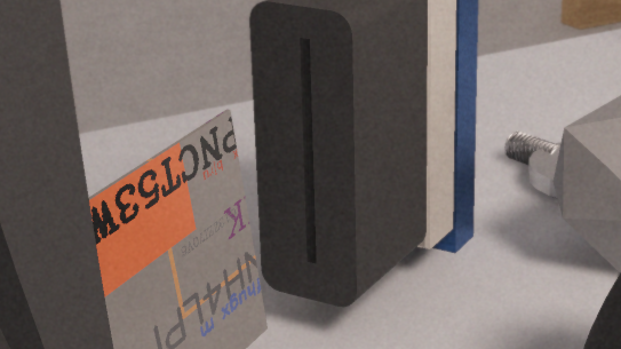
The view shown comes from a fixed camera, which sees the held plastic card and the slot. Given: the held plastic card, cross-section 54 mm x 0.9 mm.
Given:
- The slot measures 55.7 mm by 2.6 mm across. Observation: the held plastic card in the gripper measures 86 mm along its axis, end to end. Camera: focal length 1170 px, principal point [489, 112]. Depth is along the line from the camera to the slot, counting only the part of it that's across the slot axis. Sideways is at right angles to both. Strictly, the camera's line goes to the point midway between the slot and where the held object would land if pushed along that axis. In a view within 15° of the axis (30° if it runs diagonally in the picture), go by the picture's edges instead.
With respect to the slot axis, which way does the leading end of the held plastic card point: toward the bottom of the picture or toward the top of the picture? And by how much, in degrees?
up, 4 degrees
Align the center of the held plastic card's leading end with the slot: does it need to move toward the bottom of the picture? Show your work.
Leading end at [248, 223], slot at [308, 154]
Gap along the axis ≈ 23.8 mm
Pushed straight in, it lands at [308, 183]
Its miss has a component of 24.5 px toward the bottom of the picture
Scale that way ≈ 4.32 px/mm
Offset = 24.5 / 4.32 = 5.7 mm
Final answer: no
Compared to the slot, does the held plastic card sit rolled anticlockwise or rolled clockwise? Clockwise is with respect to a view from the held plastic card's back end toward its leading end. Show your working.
Across its leading end, its midline runs from [230, 115] to [265, 322]
Matched to the slot, that would run from [234, 116] to [261, 321]
So it's rolled about 3° anticlockwise
Final answer: anticlockwise
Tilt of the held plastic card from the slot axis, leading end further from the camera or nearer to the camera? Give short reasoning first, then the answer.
If it were straight, the held plastic card would be seen about 43° from end-on
It's seen about 48° from end-on
Its back end leans 48 - 43 = 5° further from the camera, so its leading end points nearer to the camera
Final answer: nearer
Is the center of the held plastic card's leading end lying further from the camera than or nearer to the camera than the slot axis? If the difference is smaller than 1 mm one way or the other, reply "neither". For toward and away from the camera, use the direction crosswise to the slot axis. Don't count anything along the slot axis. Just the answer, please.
further
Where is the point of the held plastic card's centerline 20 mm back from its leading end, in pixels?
[188, 270]
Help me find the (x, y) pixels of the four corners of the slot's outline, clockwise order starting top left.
[299, 37], [309, 39], [316, 263], [307, 261]
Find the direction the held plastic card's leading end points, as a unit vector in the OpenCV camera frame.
[0.44, -0.40, 0.81]
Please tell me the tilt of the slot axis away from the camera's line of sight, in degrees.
39 degrees
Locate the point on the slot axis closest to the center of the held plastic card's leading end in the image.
[248, 191]
